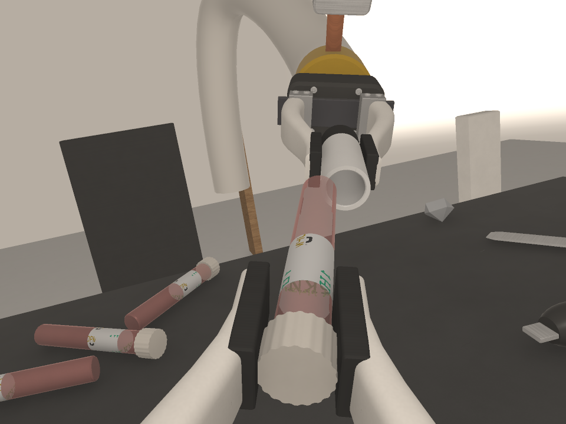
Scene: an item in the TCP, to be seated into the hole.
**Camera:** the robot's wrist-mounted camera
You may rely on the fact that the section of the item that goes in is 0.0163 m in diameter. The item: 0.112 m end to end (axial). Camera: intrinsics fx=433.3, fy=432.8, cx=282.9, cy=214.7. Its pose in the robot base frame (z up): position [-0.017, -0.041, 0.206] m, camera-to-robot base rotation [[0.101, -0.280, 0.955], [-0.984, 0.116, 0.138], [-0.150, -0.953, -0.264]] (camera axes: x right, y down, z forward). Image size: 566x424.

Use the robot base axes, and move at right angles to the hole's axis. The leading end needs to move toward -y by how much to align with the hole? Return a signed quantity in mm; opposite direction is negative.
12.4

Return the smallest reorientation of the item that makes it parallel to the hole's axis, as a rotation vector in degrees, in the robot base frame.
[-1, -1, 3]

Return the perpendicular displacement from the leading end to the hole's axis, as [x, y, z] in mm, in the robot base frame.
[0.2, -12.4, -0.9]

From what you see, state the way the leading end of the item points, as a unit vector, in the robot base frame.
[0.98, -0.05, 0.18]

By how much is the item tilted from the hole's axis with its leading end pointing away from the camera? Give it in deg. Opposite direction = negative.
0

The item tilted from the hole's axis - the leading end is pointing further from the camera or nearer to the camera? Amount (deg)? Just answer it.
0°

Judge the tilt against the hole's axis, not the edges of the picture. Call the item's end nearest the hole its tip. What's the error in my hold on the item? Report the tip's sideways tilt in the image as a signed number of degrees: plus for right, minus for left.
3°

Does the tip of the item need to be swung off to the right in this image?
No.
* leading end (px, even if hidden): [319, 190]
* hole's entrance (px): [345, 188]
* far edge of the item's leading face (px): [320, 204]
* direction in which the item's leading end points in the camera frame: [0.12, -0.46, 0.88]
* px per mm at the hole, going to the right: 2.2
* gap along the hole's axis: 0.6 mm
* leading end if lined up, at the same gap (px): [345, 189]
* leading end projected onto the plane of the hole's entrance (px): [319, 190]
